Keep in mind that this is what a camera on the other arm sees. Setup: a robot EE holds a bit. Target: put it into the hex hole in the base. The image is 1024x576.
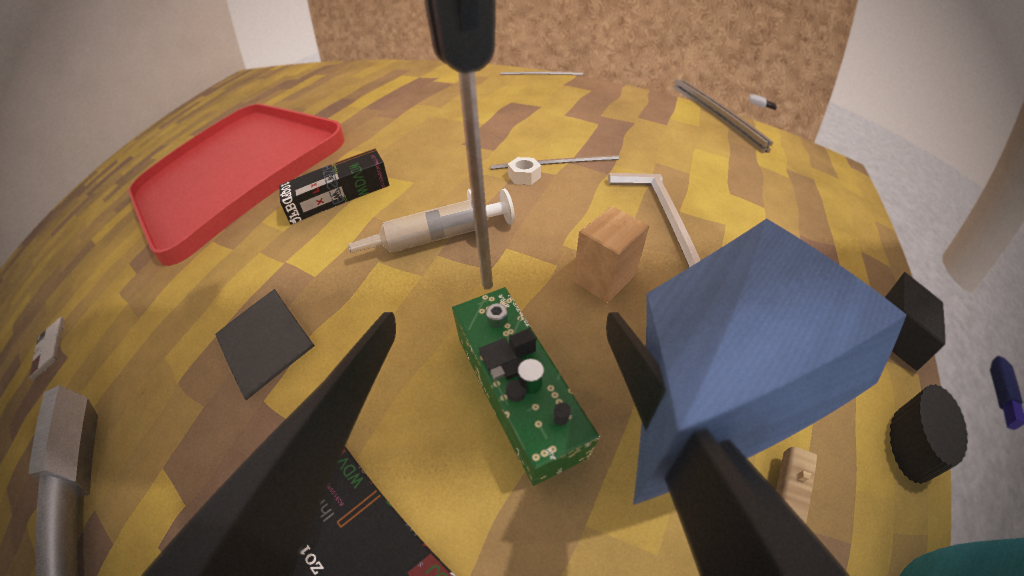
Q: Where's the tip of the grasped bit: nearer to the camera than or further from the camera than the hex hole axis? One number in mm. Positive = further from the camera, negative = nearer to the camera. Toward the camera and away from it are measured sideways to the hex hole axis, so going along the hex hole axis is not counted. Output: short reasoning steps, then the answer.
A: Lower end at [487, 286], hex hole at [496, 310]
Gap along the axis ≈ 15.9 mm
Pushed straight in, it lands at [491, 320]
Its miss has a component of 9.3 px nearer to the camera
Scale that way ≈ 2.58 px/mm
Offset = 9.3 / 2.58 = 3.6 mm
=> -3.6
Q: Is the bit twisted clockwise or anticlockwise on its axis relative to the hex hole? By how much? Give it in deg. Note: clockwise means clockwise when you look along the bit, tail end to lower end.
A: Unclear from this view: somewhere between 16 degrees clockwise and 15 degrees anticlockwise. I'd look again from closer, or from another side.
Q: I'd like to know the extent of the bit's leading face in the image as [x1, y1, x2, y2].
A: [482, 282, 492, 289]
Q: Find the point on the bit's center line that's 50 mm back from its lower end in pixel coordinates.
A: [470, 114]
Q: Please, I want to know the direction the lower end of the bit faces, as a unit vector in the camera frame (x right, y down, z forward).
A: [0.03, 0.66, 0.75]
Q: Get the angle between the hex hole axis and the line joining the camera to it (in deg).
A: 38 degrees
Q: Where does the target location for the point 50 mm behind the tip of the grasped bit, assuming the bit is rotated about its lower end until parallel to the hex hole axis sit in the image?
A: [470, 114]
